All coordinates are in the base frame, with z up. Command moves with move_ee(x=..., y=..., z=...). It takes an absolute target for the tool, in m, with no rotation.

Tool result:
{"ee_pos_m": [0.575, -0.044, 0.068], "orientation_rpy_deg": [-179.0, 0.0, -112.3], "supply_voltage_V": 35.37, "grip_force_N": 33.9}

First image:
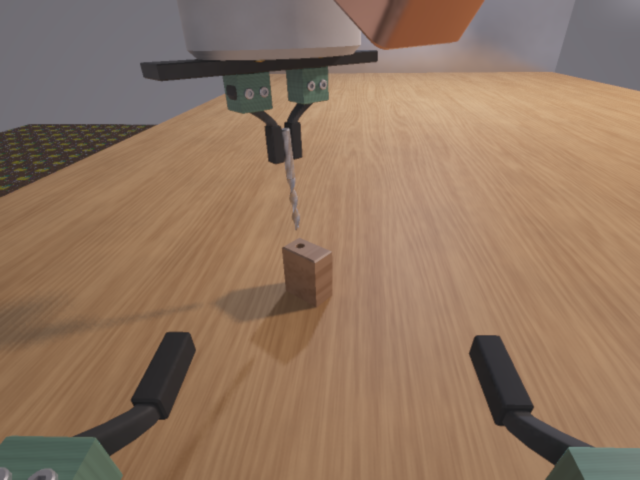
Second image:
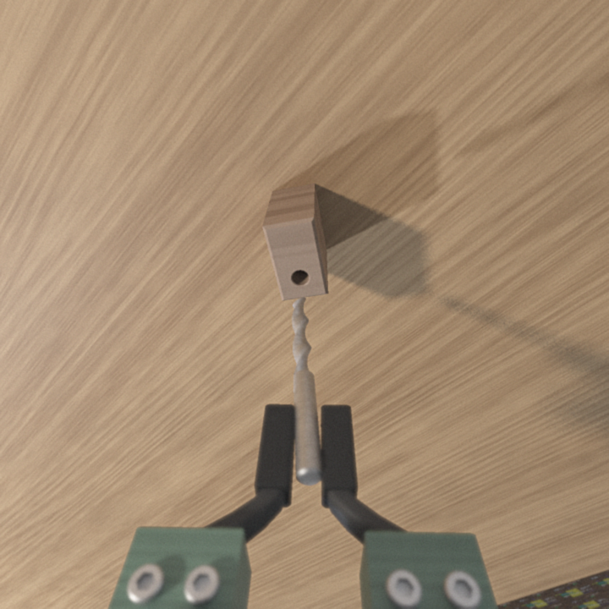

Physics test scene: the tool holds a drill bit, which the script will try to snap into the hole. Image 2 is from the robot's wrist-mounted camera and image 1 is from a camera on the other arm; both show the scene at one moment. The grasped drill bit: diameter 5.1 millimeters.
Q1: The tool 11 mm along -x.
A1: move_ee(x=0.564, y=-0.044, z=0.068)

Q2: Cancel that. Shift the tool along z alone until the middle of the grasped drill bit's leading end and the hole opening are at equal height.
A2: move_ee(x=0.575, y=-0.044, z=0.056)
